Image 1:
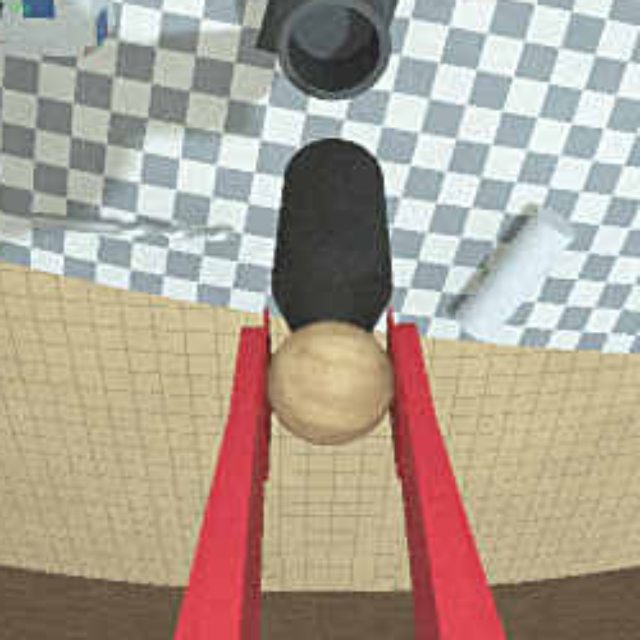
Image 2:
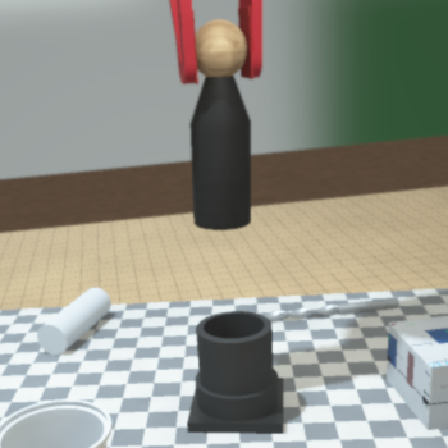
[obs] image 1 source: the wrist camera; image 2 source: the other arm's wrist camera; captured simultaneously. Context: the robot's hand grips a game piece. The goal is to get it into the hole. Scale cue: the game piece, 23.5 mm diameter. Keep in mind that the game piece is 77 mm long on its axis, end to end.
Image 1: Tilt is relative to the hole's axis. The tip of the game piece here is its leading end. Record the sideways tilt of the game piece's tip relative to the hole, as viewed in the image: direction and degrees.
Right, 1.9°
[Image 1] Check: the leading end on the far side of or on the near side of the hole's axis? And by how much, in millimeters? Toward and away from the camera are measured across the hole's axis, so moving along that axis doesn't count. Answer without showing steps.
Far side, 18.0 mm
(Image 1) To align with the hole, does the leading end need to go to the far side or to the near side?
Near side
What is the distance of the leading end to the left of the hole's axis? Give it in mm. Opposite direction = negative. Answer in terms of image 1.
2.1
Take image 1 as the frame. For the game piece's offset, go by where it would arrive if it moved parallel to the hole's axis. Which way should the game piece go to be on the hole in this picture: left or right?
right
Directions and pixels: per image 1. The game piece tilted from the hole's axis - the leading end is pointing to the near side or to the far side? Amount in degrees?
Far side, 0.2°
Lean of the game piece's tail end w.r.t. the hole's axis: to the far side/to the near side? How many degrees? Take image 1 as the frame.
Near side, 0.2°
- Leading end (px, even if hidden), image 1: (333, 181)
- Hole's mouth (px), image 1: (334, 49)
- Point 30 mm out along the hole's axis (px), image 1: (337, 96)
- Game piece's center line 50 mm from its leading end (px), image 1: (331, 319)
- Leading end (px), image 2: (222, 222)
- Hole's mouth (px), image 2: (233, 325)
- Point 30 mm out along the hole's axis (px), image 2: (230, 255)
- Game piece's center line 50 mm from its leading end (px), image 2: (219, 96)
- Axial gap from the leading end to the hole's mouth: 38.4 mm
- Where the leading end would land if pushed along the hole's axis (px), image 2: (227, 308)
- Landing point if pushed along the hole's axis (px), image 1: (330, 110)
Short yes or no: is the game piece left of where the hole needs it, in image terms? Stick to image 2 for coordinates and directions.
Yes
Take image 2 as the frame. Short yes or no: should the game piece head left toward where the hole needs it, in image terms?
No
